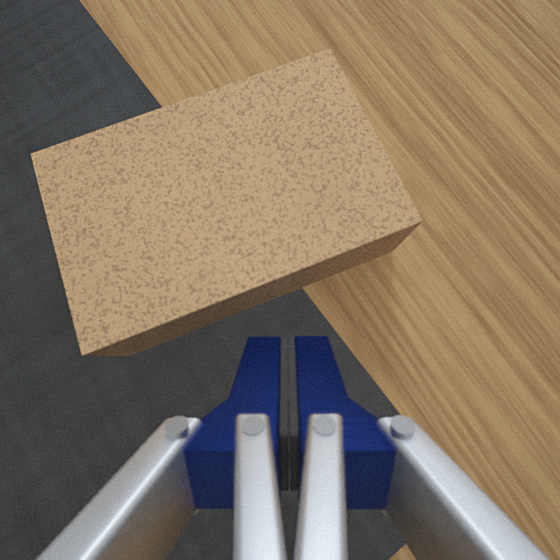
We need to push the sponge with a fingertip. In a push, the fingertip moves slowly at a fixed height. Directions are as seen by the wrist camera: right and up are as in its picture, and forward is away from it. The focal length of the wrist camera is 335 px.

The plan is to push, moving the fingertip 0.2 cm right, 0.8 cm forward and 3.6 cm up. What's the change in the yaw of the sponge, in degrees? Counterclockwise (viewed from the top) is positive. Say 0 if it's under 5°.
14
